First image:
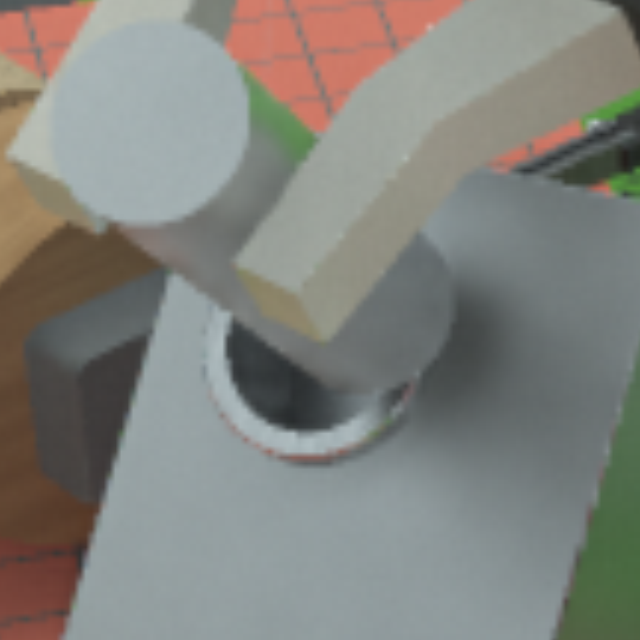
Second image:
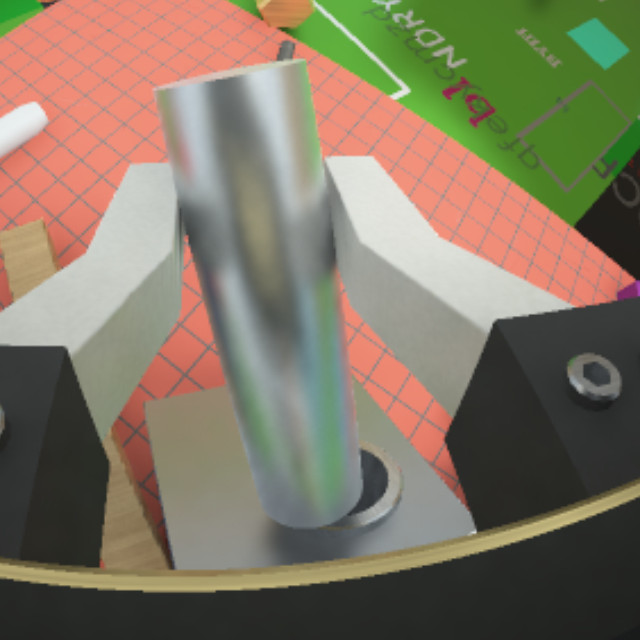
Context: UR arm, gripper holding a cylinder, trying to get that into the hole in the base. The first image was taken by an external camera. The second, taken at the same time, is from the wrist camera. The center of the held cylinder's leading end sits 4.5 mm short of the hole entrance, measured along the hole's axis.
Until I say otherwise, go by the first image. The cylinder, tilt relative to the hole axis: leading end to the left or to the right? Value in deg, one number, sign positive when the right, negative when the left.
-6

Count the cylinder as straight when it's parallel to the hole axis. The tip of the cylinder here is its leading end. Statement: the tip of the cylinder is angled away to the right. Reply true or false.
false
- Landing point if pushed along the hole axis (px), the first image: (384, 316)
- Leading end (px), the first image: (367, 305)
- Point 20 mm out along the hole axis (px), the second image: (337, 396)

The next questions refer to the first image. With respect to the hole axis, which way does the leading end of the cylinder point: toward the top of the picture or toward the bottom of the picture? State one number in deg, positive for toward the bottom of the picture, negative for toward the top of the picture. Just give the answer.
-1
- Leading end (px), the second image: (310, 487)
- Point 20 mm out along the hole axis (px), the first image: (234, 289)
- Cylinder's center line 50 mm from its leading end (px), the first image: (213, 175)
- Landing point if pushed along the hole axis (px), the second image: (311, 503)
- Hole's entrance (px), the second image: (337, 478)

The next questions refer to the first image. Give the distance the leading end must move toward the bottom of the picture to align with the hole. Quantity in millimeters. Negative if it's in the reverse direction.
1.9

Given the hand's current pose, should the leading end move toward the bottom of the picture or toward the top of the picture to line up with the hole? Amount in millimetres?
Down, 1.9 mm

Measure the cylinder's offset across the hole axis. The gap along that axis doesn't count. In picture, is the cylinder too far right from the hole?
Yes
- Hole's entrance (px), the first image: (313, 340)
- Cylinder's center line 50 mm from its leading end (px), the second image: (257, 216)

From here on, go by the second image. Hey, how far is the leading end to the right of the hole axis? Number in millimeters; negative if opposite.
-4.8

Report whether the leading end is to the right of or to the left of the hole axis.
Left
